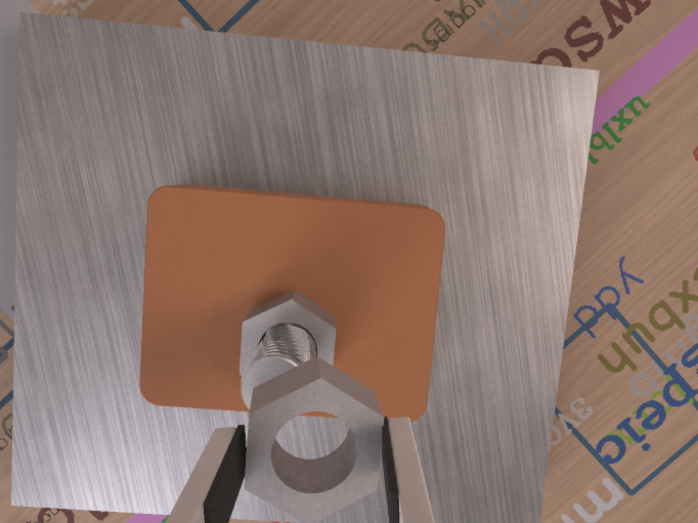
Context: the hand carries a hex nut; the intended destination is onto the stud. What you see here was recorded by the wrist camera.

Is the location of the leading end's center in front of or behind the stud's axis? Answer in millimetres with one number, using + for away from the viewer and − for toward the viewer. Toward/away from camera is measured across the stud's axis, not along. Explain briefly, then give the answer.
Leading end at (311, 422), stud at (274, 389)
Gap along the axis ≈ 8.8 mm
Pushed straight on, it lands at (314, 406)
Its miss has a component of 7.4 px away from the viewer
Scale that way ≈ 4.21 px/mm
Offset = 7.4 / 4.21 = 1.8 mm
Final answer: 1.8
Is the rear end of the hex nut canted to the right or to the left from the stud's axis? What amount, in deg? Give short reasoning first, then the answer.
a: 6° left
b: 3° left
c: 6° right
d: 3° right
Leading end at (311, 422)
10 mm back along its center line: (313, 444)
If it were straight, that would be at (308, 444)
The difference has a component of 5.3 px to the right
At about 5.07 px/mm, that's 5.3 / 5.07 = 1.0 mm
Its rear end leans asin(1.0 / 10) = 6° that way, so its leading end points to the left
Final answer: c
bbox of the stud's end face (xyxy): [242, 358, 306, 419]
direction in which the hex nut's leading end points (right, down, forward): [-0.15, -0.11, 0.98]
